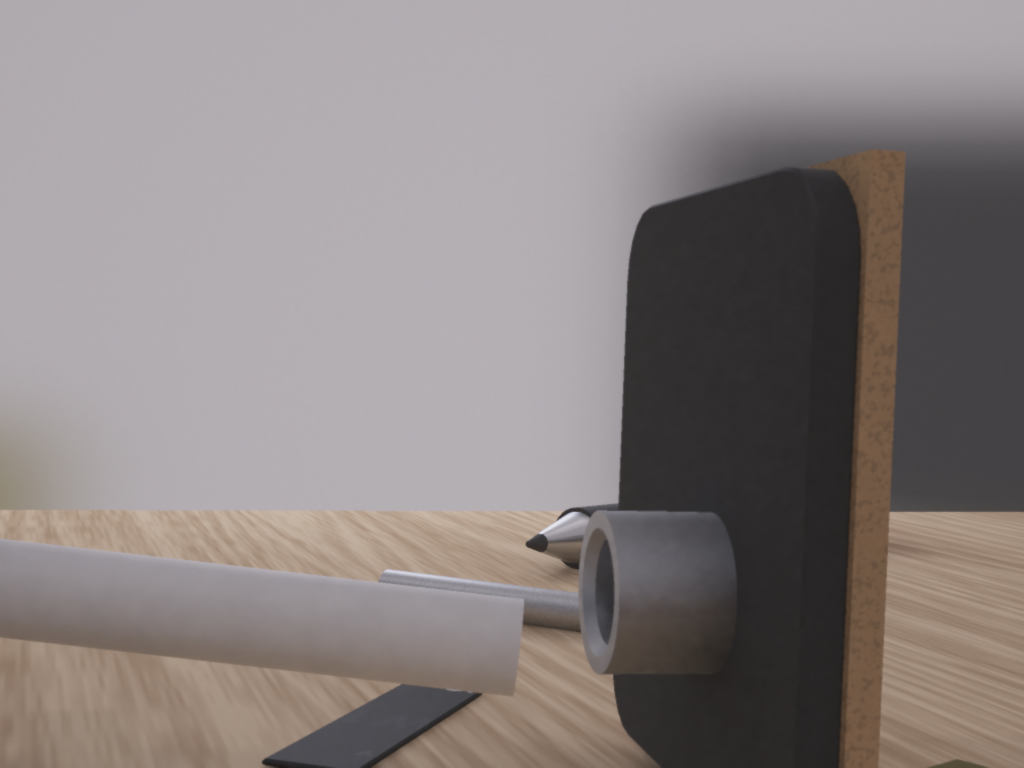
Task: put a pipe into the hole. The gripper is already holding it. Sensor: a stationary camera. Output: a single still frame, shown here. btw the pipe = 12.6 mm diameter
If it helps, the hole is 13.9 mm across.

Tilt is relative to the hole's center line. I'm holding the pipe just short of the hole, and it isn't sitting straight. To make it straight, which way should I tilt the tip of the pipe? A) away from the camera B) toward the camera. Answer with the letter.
A
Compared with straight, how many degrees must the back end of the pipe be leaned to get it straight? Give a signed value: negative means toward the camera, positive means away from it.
-10°
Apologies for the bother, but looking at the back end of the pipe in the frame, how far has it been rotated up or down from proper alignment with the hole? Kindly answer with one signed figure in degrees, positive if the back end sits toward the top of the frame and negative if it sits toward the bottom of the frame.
+6°
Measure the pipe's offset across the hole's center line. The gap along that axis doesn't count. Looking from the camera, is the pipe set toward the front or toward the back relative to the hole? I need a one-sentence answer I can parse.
It is set toward the back.
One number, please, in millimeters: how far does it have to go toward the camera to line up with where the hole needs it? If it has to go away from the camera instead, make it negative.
+1.5 mm
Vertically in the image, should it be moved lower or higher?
Higher
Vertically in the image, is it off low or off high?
Low
